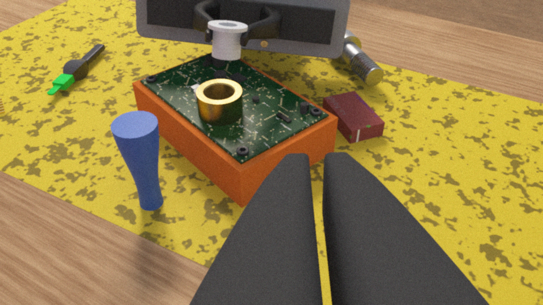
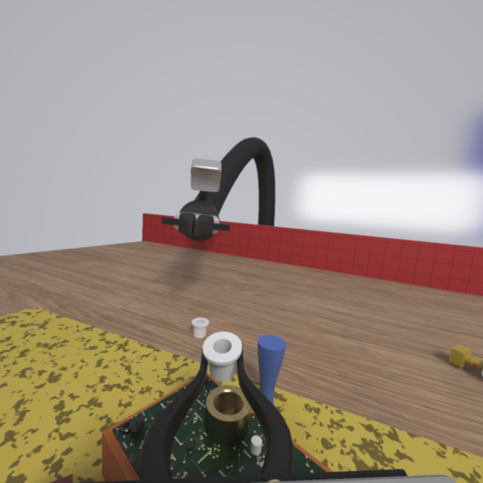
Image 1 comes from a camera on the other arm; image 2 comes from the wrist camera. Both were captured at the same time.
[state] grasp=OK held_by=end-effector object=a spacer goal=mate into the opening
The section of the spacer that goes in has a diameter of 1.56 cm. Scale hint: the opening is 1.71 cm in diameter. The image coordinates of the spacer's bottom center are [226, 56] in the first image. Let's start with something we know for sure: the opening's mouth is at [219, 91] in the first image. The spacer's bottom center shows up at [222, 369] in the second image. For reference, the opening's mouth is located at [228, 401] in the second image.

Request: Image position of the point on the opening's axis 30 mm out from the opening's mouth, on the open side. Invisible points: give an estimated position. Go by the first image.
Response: [215, 43]

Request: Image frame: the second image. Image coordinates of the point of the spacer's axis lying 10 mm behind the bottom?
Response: [222, 355]

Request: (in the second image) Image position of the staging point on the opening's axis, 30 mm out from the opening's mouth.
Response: [232, 354]

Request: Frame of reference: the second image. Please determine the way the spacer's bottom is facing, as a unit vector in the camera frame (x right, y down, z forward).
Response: [-0.02, 0.93, 0.37]

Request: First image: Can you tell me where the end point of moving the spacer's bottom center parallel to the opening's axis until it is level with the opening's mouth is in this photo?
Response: [228, 89]

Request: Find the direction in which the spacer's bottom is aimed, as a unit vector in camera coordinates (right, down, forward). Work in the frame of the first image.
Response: [-0.10, 0.89, 0.44]

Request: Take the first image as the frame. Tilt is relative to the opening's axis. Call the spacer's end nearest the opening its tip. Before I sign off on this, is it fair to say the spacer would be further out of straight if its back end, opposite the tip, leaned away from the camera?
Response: Yes

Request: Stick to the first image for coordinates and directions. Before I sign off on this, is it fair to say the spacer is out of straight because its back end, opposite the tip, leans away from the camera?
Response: Yes

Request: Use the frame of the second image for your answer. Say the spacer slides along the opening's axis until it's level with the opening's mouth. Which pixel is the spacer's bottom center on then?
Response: [220, 403]

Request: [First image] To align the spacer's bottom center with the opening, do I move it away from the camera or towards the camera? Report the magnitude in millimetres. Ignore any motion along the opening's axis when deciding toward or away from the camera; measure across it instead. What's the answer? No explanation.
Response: towards, 1 mm

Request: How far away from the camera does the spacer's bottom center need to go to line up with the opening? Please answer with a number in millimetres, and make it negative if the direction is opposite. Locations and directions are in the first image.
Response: -1

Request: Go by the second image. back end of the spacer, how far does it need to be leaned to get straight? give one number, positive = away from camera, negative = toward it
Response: +14.8°

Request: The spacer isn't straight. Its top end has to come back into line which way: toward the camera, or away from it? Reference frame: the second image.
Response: away
